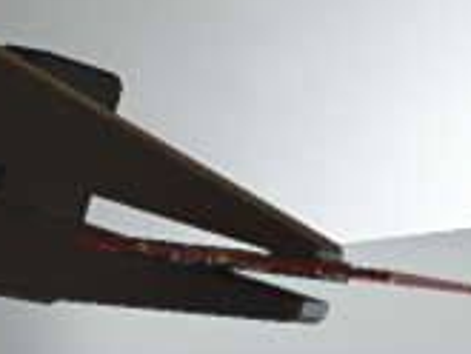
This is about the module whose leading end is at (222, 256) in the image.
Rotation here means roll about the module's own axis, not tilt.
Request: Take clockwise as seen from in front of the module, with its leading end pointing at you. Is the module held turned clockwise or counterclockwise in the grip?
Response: counterclockwise
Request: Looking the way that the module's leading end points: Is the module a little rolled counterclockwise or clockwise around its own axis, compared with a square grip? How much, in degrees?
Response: 10° clockwise
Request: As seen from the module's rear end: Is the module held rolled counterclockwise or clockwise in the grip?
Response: clockwise
